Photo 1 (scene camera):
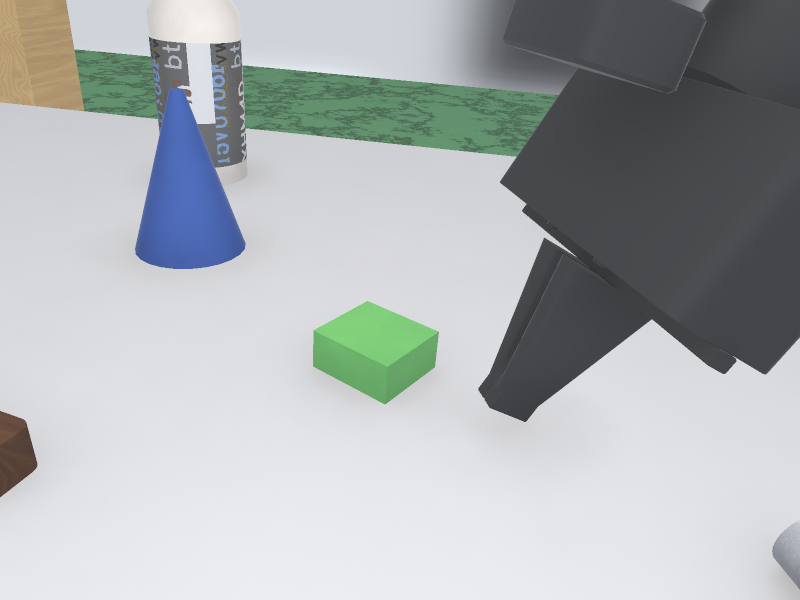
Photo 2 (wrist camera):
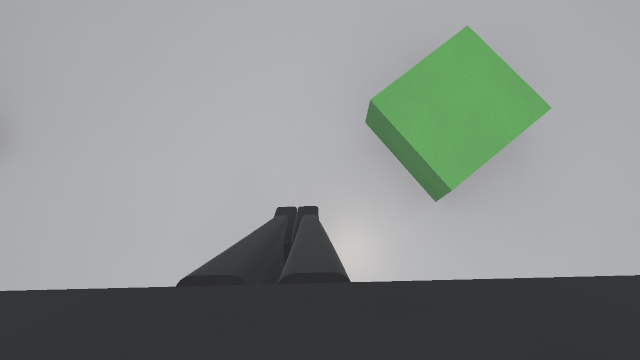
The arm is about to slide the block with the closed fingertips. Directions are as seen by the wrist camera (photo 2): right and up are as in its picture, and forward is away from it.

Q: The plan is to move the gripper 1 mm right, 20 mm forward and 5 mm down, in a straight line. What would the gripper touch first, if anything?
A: The table
